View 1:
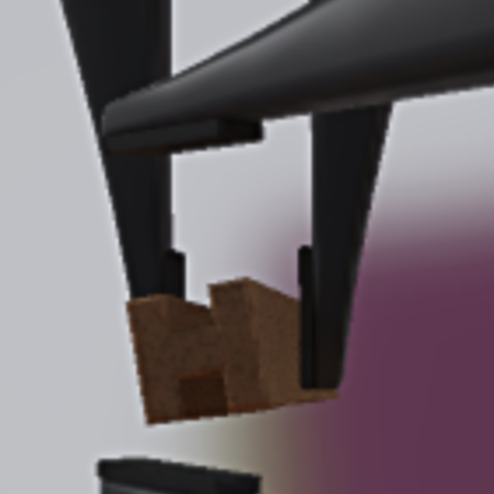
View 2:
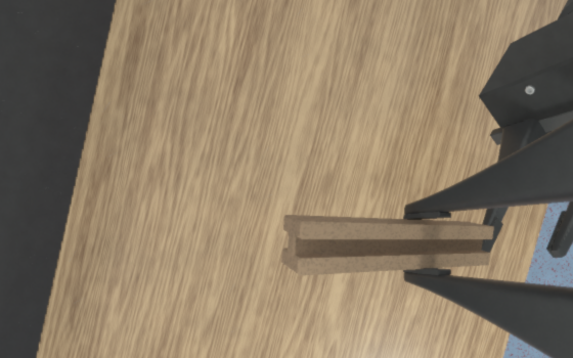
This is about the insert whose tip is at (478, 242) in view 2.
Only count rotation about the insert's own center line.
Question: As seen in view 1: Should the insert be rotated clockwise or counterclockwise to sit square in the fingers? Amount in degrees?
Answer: Clockwise, 10.1°
